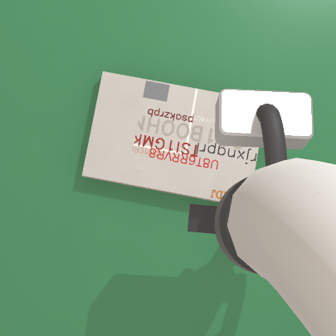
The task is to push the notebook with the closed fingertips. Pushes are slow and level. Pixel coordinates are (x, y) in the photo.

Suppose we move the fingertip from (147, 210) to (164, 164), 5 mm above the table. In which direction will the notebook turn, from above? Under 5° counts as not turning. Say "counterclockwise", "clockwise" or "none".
none

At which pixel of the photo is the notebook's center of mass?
(174, 139)

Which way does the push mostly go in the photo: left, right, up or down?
up
